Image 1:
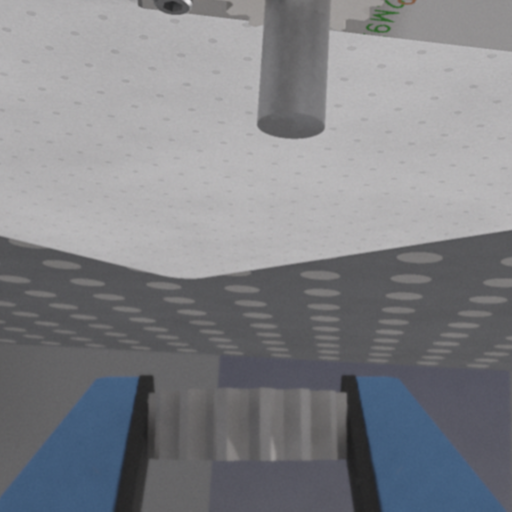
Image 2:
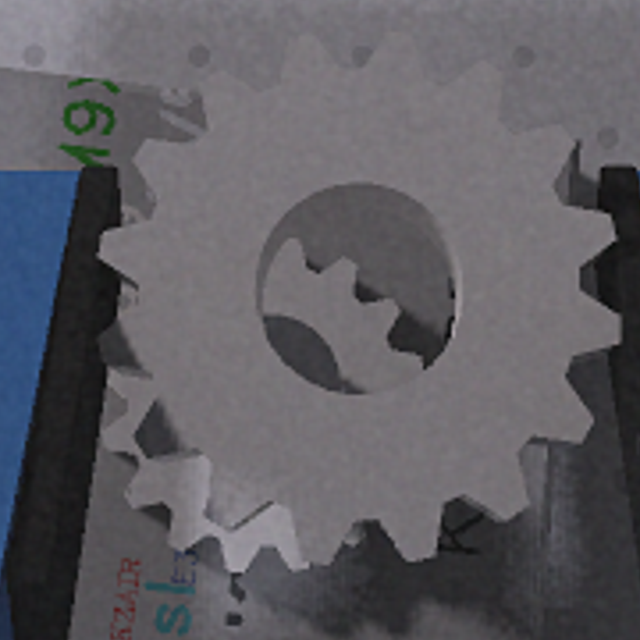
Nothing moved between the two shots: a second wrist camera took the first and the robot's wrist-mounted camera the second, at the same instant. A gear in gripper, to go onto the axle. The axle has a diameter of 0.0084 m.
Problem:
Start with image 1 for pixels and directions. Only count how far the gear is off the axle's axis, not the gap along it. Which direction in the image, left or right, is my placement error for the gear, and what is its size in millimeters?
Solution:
Left, 3.2 mm
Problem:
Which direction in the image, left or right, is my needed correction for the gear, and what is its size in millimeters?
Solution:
Right, 3.2 mm
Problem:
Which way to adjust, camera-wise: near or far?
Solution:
Near.
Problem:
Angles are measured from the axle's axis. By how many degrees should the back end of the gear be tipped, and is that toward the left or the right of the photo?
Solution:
4°, toward the left.
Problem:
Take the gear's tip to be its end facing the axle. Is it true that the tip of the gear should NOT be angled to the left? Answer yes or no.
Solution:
yes
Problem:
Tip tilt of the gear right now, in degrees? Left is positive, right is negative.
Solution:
+4°
